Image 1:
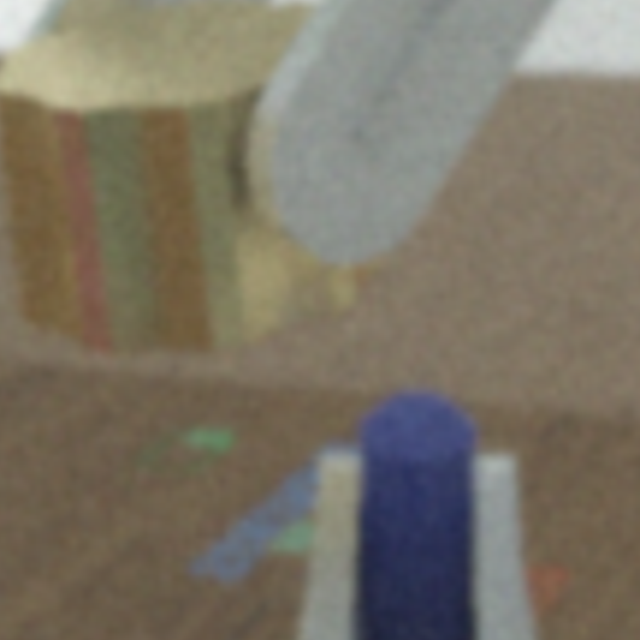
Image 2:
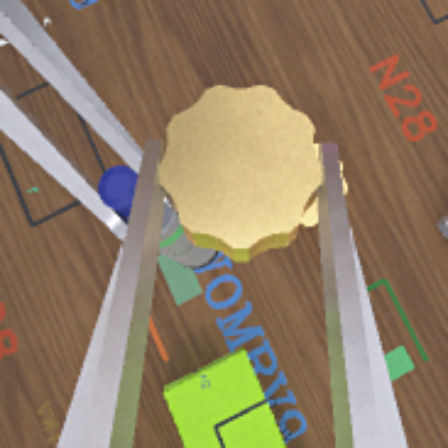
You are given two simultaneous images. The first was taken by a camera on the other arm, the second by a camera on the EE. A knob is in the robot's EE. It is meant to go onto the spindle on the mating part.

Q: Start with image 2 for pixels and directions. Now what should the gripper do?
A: Tilt the knob's tail end 5° left and 2° down in the image, pivoting on its leading end. Move the knob 25.3 mm left. Then slide it straight on.
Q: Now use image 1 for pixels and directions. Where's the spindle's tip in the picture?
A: (417, 405)
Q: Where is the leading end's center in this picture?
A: (203, 280)
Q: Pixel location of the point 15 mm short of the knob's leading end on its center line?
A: (182, 101)
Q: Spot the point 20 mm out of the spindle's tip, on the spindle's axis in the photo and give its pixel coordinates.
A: (416, 145)
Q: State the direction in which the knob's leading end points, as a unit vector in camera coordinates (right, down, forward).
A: [0.09, 0.97, 0.21]
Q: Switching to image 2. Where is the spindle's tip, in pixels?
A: (116, 185)
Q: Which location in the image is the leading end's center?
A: (241, 183)
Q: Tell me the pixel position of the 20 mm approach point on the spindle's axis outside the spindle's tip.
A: (93, 168)
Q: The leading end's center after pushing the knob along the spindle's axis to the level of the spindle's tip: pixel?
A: (241, 184)
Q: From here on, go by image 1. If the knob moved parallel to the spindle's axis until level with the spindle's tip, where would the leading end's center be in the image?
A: (203, 297)
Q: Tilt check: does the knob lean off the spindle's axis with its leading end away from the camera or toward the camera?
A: Toward
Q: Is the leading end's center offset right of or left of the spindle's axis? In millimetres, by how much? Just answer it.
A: Left, 16.2 mm
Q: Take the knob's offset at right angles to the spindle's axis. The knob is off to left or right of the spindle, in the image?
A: Left
